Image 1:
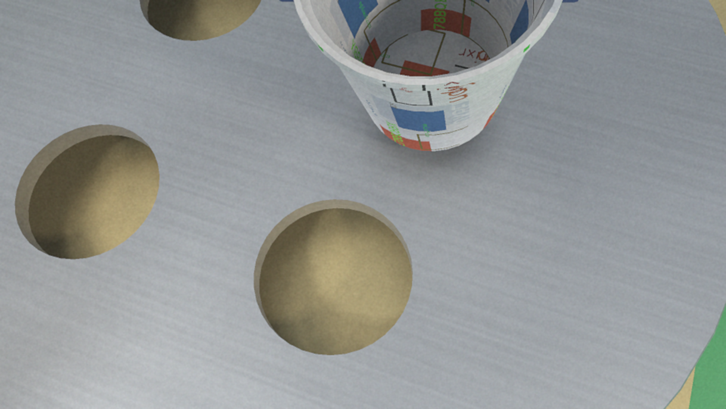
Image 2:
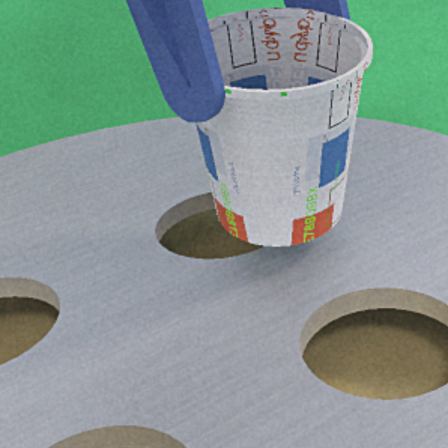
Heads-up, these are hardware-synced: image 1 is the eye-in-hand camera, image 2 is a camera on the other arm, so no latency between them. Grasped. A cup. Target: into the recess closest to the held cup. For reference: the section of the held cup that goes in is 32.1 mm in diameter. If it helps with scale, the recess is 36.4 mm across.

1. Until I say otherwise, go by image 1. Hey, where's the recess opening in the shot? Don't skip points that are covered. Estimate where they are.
[422, 45]
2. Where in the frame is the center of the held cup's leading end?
[431, 87]
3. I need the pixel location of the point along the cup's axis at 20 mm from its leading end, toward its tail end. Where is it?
[429, 42]
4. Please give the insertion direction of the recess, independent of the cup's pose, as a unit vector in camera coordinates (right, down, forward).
[0.06, 0.37, 0.93]
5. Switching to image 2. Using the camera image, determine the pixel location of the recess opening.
[222, 221]
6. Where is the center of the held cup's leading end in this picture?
[279, 206]
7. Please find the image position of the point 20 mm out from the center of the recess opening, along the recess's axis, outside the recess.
[214, 155]
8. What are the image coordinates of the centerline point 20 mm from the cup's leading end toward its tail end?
[277, 140]
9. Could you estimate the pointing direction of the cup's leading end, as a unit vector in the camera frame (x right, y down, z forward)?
[0.02, 0.88, 0.47]
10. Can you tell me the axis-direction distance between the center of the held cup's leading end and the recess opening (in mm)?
8.8
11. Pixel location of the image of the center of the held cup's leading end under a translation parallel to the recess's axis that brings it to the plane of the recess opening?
[282, 236]
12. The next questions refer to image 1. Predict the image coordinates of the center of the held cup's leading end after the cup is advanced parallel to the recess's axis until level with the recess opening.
[430, 107]
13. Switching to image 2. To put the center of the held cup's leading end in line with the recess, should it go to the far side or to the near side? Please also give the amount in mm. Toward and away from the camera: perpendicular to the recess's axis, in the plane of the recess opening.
11.0 mm to the far side
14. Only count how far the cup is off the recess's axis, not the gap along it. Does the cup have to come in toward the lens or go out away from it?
out
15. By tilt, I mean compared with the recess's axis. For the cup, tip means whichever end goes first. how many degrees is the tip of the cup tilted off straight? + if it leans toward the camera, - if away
-7°
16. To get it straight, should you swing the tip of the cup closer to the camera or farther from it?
closer
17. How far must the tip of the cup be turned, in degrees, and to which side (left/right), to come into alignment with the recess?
2 degrees, right
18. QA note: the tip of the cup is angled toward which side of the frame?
Left
